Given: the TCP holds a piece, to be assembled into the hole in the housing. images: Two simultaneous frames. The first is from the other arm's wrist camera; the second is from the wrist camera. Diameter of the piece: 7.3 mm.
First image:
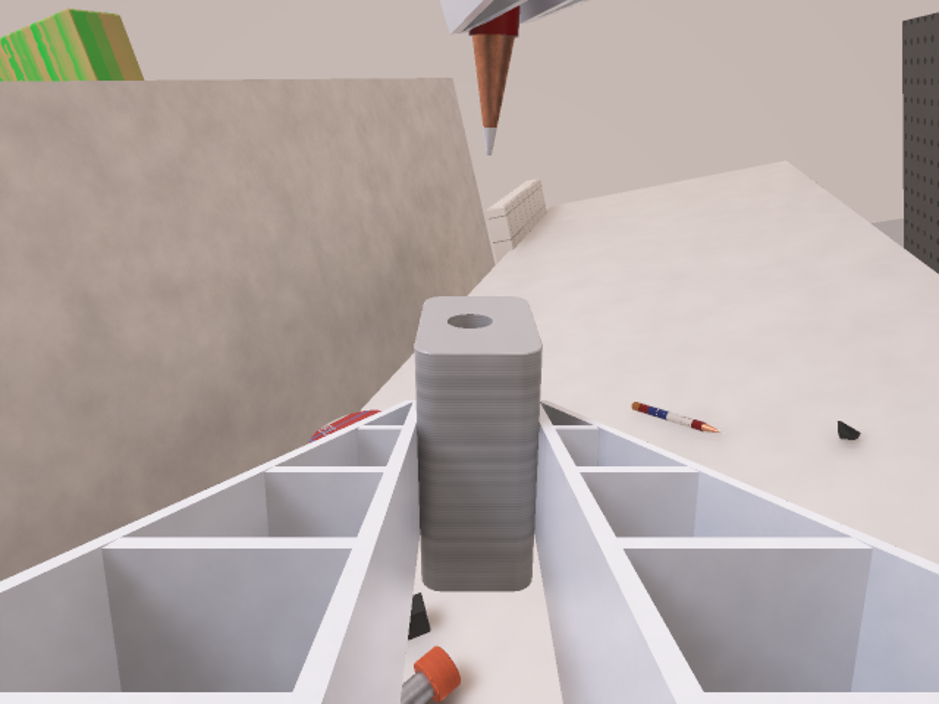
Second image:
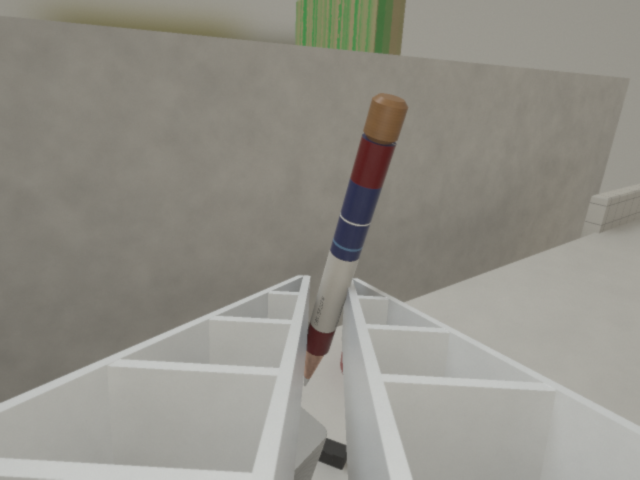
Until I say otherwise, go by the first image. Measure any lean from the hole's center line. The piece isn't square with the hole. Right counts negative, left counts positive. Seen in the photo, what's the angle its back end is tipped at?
-1.5°
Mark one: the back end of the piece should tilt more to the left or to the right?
left
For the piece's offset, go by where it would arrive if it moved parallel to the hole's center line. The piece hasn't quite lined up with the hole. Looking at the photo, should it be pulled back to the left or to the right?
It should be pulled back to the left.
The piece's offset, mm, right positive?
2.9 mm
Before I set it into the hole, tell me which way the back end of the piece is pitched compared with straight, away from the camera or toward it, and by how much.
Toward the camera by 2.0°
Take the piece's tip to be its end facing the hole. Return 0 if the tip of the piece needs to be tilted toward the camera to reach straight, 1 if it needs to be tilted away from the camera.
0
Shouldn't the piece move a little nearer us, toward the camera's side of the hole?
Yes
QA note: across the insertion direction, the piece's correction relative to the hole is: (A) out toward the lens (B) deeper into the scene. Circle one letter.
A
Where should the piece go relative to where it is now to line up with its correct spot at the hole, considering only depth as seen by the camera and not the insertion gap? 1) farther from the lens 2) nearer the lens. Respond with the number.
2
